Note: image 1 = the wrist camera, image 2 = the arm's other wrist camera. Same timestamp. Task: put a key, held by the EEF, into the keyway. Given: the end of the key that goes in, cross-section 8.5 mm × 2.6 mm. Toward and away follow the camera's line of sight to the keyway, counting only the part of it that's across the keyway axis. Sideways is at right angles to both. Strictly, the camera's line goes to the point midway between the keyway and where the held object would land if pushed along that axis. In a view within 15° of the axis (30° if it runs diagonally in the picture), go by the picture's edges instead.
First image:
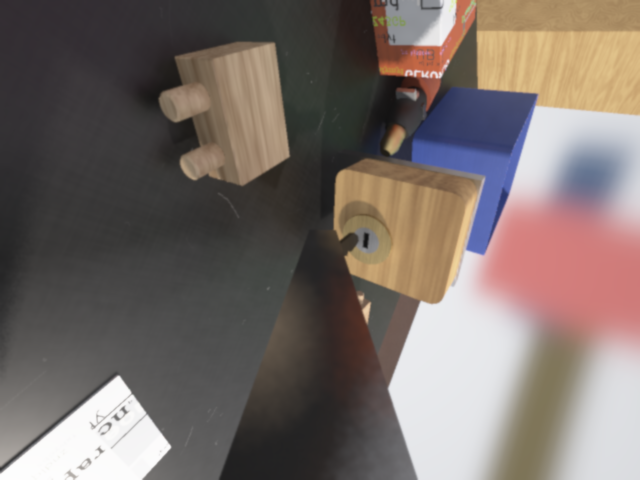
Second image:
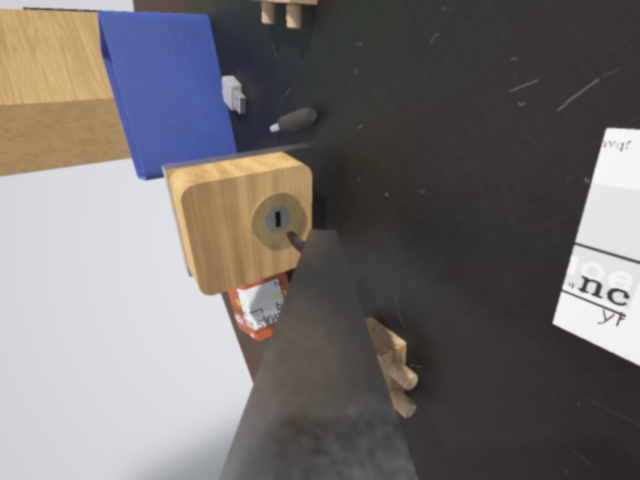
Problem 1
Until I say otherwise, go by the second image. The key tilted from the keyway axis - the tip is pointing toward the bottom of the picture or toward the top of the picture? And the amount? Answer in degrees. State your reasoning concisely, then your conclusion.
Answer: Tip at [288, 233]
10 mm back along its center line: [298, 243]
If it were straight, that would be at [298, 243]
The difference has a component of 0.4 px toward the bottom of the picture
At about 2.13 px/mm, that's 0.4 / 2.13 = 0.2 mm
Its tail end leans asin(0.2 / 10) = 1° that way, so its tip points toward the top of the picture
Answer: 1° up
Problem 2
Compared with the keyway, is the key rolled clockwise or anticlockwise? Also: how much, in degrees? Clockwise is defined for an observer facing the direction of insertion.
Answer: 13° anticlockwise
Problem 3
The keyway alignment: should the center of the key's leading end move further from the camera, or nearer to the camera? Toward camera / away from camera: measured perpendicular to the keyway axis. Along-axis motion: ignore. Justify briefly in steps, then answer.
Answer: The second image: tip at [288, 233], keyway at [278, 219]
The first image: tip at [356, 238], keyway at [365, 240]
Let g be the gap along the axis, d the offset away from the second image's camera, and s the offset downward in the second image
s ≈ 1.7 mm
In the second image it looks 8.6 mm out along the axis: 0.6 g + 0.8 d - 0.01 s = 8.6
In the first image it looks 2.8 mm out along the axis: 0.61 g - 0.21 d - 0.76 s = 2.8
Solving: g = 8.3 mm, d = 4.6 mm
Answer: nearer
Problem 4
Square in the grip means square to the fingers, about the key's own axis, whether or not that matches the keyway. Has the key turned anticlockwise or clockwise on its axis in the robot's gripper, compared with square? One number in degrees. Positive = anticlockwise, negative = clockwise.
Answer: 13
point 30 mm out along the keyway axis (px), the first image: [335, 267]
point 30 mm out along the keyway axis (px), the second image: [308, 247]
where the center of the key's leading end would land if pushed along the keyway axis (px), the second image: [281, 226]
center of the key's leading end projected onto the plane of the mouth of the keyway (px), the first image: [363, 231]
